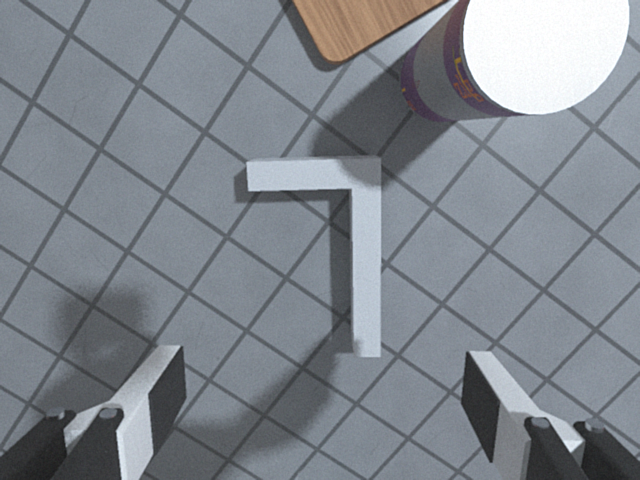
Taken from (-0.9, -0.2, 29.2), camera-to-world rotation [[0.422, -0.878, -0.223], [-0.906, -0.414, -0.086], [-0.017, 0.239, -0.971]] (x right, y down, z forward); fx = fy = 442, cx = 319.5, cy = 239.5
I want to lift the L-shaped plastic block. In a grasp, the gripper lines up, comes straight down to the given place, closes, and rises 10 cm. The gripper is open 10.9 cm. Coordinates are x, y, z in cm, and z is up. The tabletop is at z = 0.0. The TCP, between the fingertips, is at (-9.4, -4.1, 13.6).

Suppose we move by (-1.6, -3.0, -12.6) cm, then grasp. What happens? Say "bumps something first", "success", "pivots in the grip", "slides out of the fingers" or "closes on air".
success

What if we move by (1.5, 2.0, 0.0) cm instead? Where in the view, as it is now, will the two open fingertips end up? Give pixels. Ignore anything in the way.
(151, 320) and (436, 325)

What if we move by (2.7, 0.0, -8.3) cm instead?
(248, 255) and (442, 258)

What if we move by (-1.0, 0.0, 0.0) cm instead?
(176, 392) and (450, 398)

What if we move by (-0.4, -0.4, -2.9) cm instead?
(210, 348) and (447, 353)
